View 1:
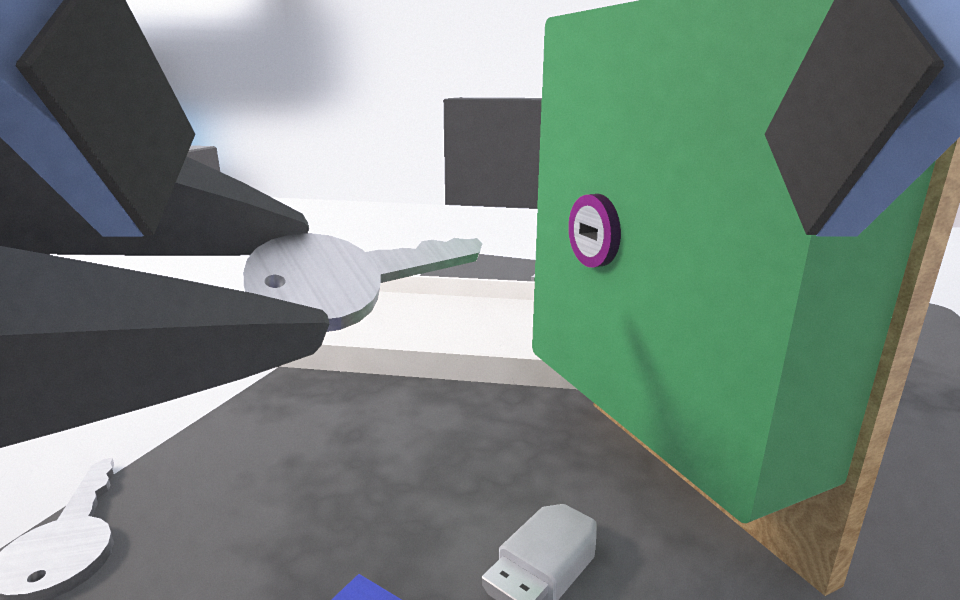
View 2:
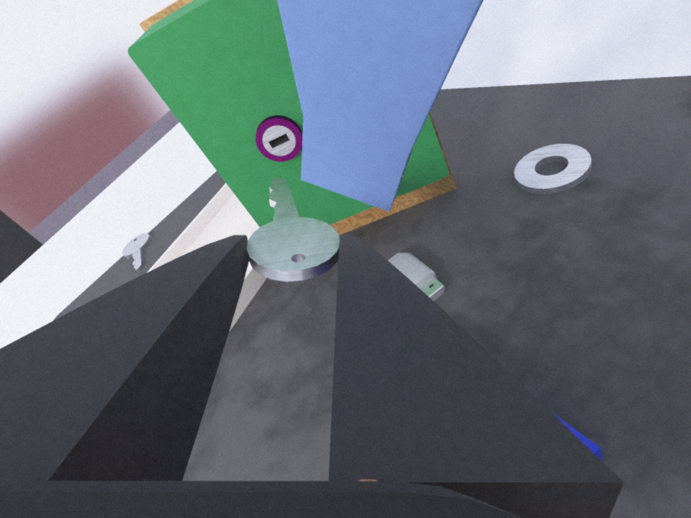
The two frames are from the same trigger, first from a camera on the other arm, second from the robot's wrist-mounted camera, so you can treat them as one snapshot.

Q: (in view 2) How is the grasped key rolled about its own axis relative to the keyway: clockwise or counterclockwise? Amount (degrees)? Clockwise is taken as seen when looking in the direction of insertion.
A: clockwise, 25°
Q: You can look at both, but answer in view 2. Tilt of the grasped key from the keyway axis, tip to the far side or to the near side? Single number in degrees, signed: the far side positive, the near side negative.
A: 6
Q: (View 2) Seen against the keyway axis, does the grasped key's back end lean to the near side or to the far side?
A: near side
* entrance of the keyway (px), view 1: (588, 231)
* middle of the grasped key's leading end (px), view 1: (478, 245)
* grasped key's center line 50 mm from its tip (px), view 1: (280, 287)
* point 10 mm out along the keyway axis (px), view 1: (557, 235)
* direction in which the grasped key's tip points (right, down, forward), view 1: [0.80, -0.22, 0.55]
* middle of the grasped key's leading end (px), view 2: (275, 181)
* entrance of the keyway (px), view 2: (279, 141)
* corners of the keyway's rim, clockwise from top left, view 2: (268, 141), (286, 133), (289, 140), (272, 148)
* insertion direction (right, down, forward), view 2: [-0.06, -0.66, 0.75]
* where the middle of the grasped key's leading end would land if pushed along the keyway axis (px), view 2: (280, 140)
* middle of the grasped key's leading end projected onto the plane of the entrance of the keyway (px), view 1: (589, 232)
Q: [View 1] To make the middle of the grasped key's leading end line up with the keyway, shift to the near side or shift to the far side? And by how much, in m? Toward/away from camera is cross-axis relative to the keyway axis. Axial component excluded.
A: far side, 0.0006 m
